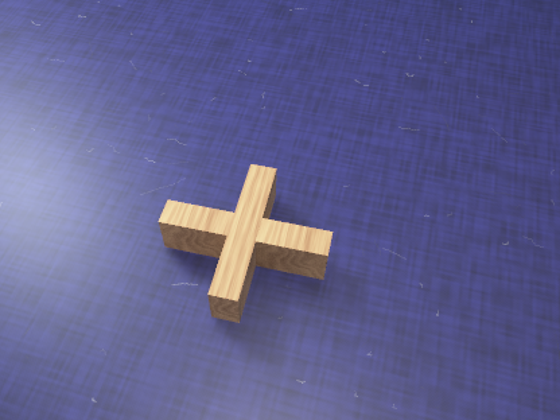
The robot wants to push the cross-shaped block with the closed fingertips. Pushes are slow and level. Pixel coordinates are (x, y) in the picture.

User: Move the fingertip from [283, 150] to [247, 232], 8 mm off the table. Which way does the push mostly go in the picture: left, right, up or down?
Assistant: down

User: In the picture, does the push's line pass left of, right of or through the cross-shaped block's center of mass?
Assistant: Through it

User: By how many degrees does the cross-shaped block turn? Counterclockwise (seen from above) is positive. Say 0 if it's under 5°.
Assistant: 0
